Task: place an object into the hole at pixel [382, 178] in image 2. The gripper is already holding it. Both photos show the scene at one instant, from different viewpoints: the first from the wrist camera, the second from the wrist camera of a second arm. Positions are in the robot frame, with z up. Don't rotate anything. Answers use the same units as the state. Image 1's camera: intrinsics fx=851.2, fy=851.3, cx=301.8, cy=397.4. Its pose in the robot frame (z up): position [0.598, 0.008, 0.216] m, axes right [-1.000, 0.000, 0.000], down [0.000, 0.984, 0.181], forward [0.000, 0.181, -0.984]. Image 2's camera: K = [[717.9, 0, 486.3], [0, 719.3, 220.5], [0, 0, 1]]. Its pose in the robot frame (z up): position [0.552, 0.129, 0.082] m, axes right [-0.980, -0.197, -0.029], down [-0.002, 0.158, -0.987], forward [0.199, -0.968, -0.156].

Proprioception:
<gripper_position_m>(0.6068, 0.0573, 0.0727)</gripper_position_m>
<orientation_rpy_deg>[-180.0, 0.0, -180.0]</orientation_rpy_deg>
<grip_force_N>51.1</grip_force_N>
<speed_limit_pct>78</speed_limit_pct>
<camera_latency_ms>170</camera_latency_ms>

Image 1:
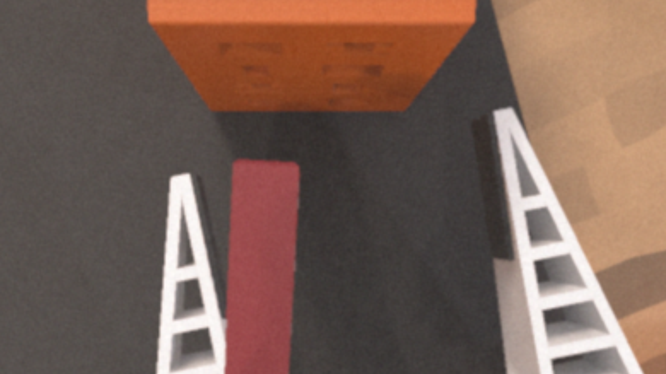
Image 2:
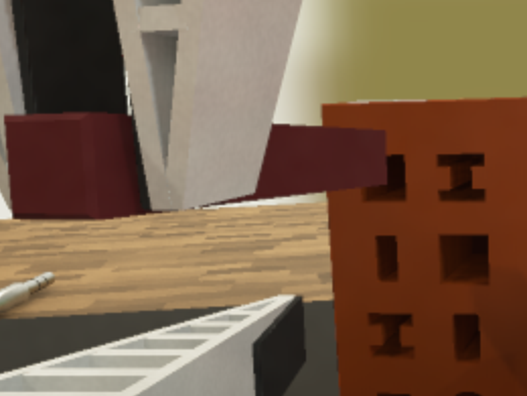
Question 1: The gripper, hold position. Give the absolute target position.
(0.6068, 0.0573, 0.0727)

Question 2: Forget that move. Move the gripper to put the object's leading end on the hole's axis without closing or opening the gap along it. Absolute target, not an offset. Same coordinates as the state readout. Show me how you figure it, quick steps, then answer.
Now at (0.6068, 0.0573, 0.0727)
Move by (0.0030, 0.0000, -0.0060)
x: 0.6068 + 0.0030 = 0.6098
y: 0.0573 + 0.0000 = 0.0573
z: 0.0727 - 0.0060 = 0.0667
Answer: (0.6098, 0.0573, 0.0667)
